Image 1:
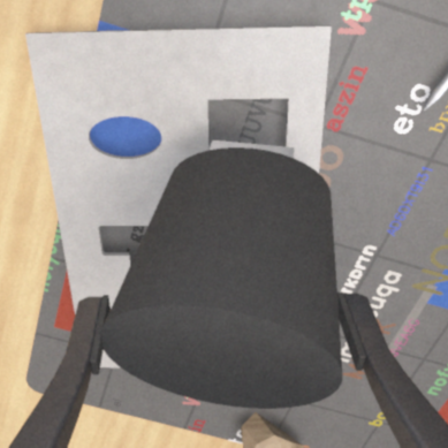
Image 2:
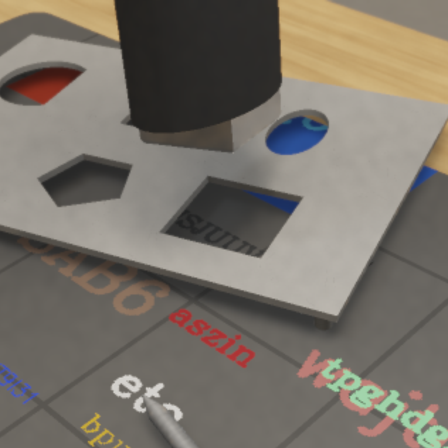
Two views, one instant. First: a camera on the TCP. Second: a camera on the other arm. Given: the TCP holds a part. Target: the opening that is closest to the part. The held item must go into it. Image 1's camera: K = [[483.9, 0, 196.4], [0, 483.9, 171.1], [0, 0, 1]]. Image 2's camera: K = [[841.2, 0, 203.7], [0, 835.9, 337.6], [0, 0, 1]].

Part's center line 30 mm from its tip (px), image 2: (202, 20)

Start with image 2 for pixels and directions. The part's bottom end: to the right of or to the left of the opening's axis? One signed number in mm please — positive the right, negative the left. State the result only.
-4.7

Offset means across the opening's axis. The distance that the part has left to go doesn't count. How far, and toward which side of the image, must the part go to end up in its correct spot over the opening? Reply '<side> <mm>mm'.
right 4.7mm
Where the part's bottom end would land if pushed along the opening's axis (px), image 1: (247, 148)
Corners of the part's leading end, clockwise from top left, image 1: (215, 140), (292, 147), (284, 209), (214, 202)
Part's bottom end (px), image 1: (250, 176)

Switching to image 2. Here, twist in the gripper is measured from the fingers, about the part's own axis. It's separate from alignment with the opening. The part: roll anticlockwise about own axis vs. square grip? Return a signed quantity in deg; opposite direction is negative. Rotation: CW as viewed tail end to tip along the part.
0
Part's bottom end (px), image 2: (212, 130)
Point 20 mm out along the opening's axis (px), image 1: (249, 155)
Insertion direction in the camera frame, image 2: [0.06, 0.72, 0.69]
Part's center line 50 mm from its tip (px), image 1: (233, 267)
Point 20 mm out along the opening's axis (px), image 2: (230, 157)
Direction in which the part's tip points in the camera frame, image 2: [0.09, 0.83, 0.54]
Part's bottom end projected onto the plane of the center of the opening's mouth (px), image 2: (216, 210)

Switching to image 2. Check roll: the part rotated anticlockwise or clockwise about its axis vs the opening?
Clockwise

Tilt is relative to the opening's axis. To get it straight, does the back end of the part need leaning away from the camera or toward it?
Toward the camera

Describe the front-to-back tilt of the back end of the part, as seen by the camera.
Leaning away from the camera
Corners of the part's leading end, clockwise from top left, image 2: (144, 143), (194, 111), (278, 118), (232, 153)

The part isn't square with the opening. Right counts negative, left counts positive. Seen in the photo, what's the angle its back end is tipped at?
2°

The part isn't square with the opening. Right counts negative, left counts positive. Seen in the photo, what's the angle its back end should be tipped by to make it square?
-2°

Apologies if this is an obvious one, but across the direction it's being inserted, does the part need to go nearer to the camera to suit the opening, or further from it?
nearer

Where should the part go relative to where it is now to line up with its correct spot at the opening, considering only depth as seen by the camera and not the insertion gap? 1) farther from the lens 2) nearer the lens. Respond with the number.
2
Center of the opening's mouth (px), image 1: (247, 136)
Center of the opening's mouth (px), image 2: (232, 214)

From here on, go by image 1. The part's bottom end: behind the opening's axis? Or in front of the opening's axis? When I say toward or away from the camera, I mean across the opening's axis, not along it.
Behind

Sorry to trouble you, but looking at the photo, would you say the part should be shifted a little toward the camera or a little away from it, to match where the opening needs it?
toward
